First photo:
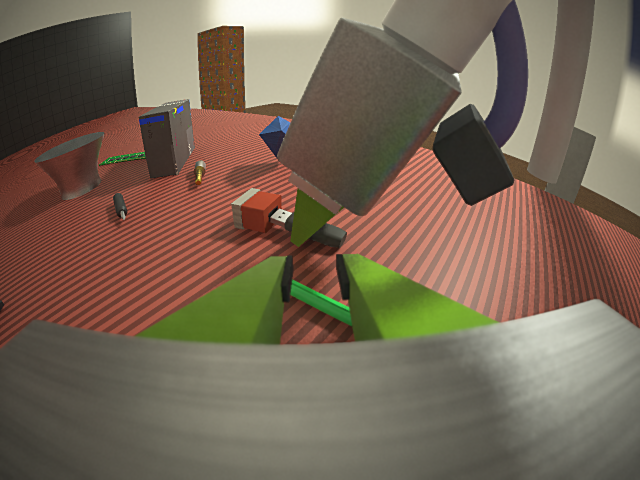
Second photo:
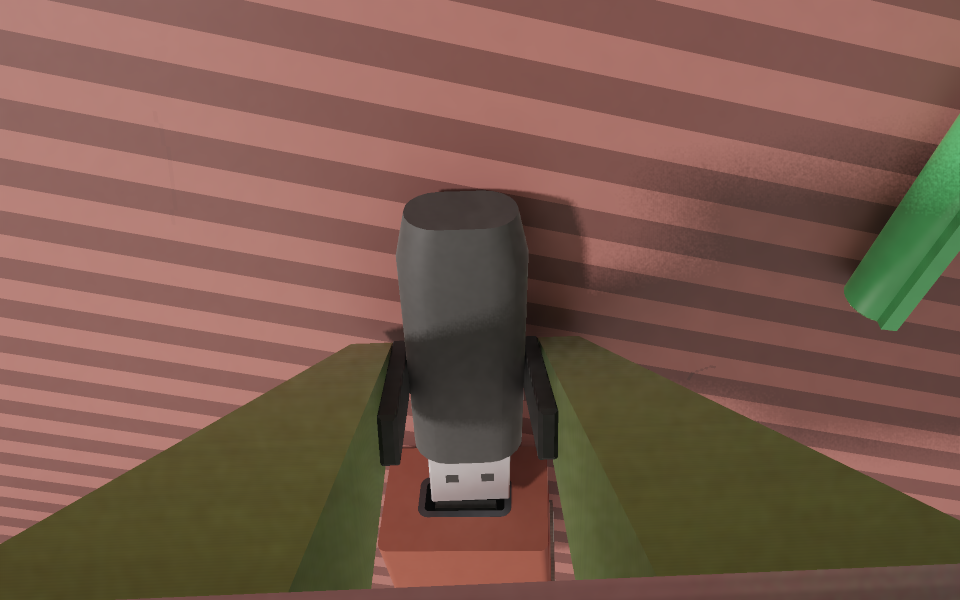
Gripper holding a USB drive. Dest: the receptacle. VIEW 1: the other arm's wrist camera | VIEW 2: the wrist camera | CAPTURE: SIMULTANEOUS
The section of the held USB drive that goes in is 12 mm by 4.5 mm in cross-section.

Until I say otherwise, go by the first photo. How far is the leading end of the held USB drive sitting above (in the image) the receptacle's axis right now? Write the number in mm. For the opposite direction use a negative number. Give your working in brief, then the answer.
Tip at (274, 215), receptacle at (273, 213)
Gap along the axis ≈ 1.7 mm
Pushed straight in, it lands at (272, 214)
Its miss has a component of 1.2 px down in the image
Scale that way ≈ 1.43 px/mm
Offset = 1.2 / 1.43 = 0.8 mm
Answer: -0.8
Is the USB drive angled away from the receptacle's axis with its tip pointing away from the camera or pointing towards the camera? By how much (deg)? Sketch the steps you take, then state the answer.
If it were straight, the USB drive would be seen about 65° from end-on
It's seen about 64° from end-on
Its tail end leans 65 - 64 = 1° towards the camera, so its tip points away from the camera
Answer: Away, 1 deg
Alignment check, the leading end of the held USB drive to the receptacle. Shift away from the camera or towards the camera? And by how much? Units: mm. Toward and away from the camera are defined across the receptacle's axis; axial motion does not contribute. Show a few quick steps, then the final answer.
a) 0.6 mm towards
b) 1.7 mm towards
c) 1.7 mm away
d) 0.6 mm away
The first photo: tip at (274, 215), receptacle at (273, 213)
The second photo: tip at (470, 488), receptacle at (465, 496)
Let g be the gap along the axis, d the offset away from the first photo's camera, and s the offset downward in the first photo
s ≈ 0.8 mm
In the first photo it looks 1.2 mm out along the axis: 0.9 g + 0.43 d = 1.2
In the second photo it looks 1.0 mm across the axis (right is positive): -0.68 d + 0.74 s = 1.0
Solving: g = 1.6 mm, d = -0.6 mm
Answer: d
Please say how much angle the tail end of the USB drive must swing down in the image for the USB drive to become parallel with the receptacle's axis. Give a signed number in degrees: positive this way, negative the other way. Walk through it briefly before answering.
Tip at (274, 215)
50 mm back along its center line: (341, 239)
If it were straight, that would be at (344, 230)
The difference has a component of 8.9 px down in the image
At about 1.55 px/mm, that's 8.9 / 1.55 = 5.7 mm
Its tail end leans asin(5.7 / 50) = 7° that way, so its tip points up in the image
Answer: -7
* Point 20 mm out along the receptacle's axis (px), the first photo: (299, 219)
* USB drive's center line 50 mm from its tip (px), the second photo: (461, 220)
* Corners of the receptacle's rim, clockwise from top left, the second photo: (427, 482), (505, 482), (504, 510), (424, 511)
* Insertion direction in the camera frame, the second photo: [0.10, 0.71, 0.70]
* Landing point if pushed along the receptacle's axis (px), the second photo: (471, 494)
